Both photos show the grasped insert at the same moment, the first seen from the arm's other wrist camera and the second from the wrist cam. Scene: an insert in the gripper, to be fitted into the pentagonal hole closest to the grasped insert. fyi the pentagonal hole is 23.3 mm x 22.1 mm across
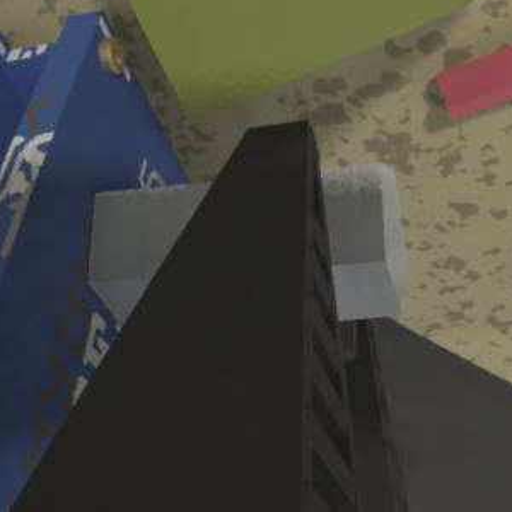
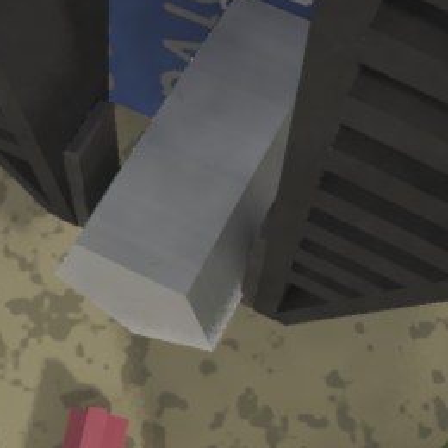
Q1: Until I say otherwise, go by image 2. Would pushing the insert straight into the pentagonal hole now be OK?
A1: Yes. It's lined up and straight, so push it straight in.
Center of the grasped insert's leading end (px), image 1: [120, 256]
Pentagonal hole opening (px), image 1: [119, 256]
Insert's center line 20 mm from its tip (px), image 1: [238, 248]
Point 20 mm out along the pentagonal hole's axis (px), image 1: [237, 248]
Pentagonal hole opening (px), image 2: [276, 53]
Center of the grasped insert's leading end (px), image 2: [276, 54]
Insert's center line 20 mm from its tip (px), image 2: [216, 154]
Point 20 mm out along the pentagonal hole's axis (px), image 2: [217, 153]
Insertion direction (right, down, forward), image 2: [0.45, -0.85, 0.27]
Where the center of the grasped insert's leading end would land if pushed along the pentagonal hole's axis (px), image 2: [277, 53]
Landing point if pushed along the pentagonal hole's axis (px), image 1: [119, 256]
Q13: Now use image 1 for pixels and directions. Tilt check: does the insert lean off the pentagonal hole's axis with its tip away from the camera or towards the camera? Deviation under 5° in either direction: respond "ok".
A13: ok
